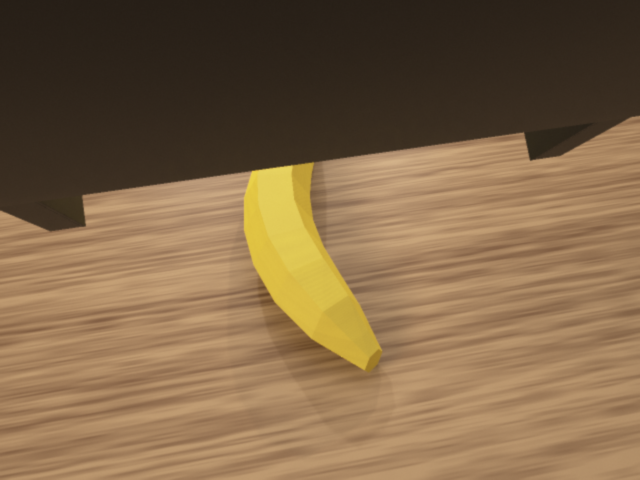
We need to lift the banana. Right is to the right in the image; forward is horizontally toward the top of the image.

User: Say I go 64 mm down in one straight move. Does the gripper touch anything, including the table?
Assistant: No.
